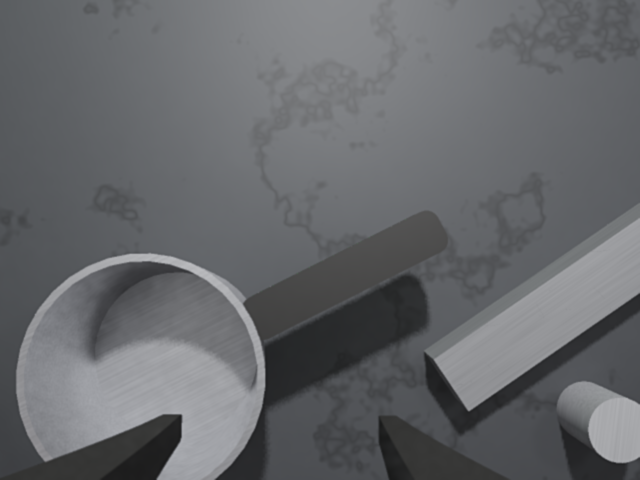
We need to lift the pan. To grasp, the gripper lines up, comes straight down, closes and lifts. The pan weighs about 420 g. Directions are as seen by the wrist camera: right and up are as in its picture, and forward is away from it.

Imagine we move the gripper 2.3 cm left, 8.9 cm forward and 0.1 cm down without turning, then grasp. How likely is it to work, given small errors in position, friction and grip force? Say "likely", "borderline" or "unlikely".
likely

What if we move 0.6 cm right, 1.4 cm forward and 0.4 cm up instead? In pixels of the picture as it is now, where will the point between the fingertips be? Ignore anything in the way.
(301, 398)

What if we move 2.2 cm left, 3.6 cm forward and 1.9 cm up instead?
(235, 344)

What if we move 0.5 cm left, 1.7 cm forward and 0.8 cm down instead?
(271, 428)

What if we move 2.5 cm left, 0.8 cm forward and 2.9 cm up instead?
(211, 335)

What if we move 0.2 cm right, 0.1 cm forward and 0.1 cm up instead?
(286, 424)
